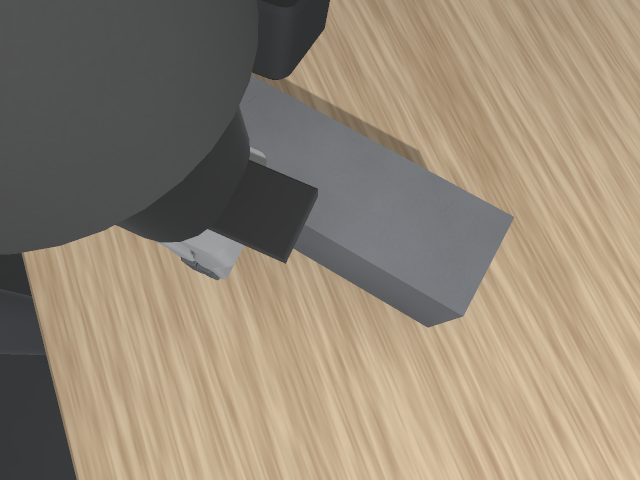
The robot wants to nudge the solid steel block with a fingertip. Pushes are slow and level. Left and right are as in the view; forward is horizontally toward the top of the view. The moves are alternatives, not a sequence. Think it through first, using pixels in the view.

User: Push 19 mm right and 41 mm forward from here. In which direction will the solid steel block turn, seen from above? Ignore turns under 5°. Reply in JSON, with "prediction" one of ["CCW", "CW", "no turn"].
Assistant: Center of mass: (345, 209)
Path: (218, 249) to (261, 166)
Looking along the push, its line passes 47 mm left of the center of mass.
Pushing on the left turns it clockwise.
Answer: {"prediction": "CW"}

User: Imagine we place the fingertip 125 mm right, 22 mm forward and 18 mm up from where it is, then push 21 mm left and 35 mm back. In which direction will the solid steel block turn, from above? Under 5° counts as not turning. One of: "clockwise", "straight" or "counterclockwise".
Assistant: Center of mass: (345, 209)
Path: (497, 191) to (455, 270)
Looking along the push, its line passes 53 mm left of the center of mass.
Pushing on the left turns it clockwise.
Answer: clockwise
